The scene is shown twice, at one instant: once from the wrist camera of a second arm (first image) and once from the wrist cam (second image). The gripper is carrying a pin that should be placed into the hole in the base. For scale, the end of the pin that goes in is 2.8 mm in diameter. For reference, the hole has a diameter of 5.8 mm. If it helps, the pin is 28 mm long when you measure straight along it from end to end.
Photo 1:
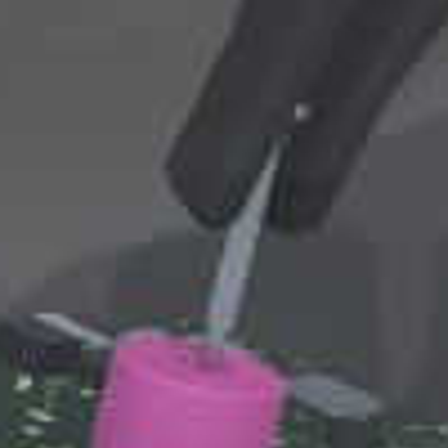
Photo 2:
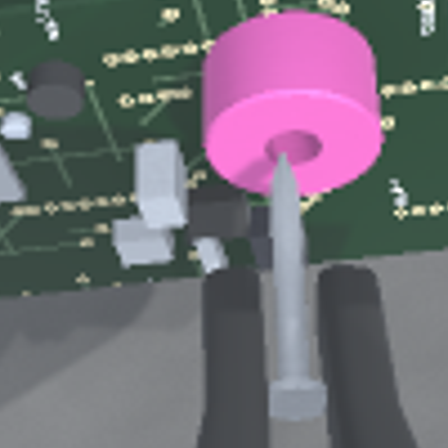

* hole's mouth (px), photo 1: (202, 364)
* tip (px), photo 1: (208, 361)
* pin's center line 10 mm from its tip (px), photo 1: (234, 266)
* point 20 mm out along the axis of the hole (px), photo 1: (253, 173)
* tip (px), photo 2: (282, 152)
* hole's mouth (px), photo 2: (293, 148)
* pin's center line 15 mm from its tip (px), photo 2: (289, 281)
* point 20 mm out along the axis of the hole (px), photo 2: (304, 324)
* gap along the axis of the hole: 0.02 cm
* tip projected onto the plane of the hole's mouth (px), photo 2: (282, 151)
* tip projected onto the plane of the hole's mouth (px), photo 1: (208, 363)
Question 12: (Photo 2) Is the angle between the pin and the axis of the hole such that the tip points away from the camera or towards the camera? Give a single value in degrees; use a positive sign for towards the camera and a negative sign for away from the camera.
0.0
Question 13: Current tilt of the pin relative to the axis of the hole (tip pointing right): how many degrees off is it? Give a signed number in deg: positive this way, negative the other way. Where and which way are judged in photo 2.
0.1
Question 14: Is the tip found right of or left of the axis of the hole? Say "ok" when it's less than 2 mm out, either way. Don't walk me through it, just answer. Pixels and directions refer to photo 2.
ok
